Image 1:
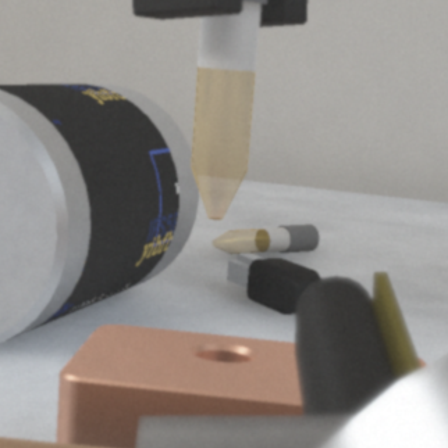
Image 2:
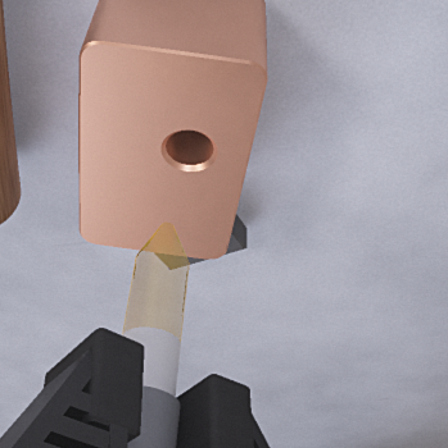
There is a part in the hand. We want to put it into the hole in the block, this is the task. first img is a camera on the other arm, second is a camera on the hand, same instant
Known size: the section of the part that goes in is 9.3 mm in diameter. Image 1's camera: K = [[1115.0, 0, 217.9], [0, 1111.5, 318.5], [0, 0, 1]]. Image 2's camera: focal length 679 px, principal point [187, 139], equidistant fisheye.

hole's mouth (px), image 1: [223, 352]
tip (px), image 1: [215, 218]
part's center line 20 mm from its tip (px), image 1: [224, 96]
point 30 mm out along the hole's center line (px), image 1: [238, 179]
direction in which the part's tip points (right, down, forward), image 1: [-0.07, 0.97, 0.25]
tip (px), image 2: [167, 226]
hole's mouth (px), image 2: [189, 151]
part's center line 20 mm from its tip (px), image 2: [154, 320]
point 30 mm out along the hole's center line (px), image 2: [175, 267]
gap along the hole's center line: 23.5 mm
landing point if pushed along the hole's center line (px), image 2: [179, 138]
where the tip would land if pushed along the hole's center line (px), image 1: [204, 354]

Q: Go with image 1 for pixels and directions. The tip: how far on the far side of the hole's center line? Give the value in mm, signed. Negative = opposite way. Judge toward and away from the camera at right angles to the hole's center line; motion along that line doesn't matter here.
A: -2.1

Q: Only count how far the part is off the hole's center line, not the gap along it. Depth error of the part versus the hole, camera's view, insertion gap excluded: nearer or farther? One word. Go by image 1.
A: nearer

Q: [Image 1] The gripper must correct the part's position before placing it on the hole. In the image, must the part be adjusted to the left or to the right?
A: To the right

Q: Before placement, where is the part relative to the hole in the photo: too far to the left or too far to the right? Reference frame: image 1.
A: It's too far to the left.

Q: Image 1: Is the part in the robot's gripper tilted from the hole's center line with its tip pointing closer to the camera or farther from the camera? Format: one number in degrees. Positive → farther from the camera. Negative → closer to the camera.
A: 0

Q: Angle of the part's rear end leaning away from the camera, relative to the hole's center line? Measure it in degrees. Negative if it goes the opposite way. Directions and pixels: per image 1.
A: 0
